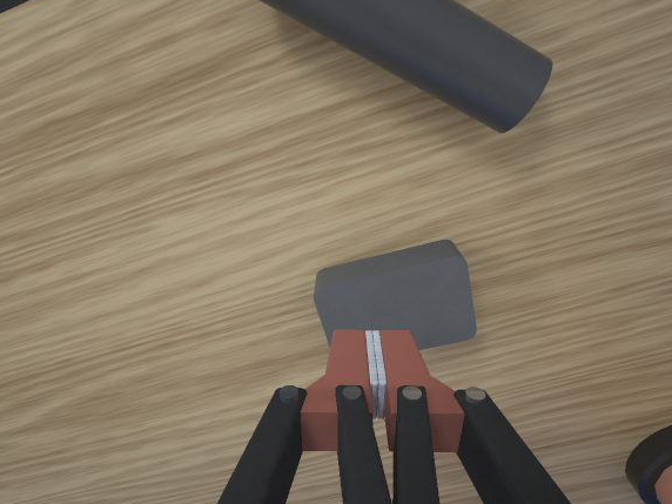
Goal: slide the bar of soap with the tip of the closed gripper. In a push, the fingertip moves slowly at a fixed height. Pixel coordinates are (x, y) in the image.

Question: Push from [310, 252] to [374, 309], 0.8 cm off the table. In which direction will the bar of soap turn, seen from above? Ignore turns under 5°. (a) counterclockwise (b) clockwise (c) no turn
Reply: a
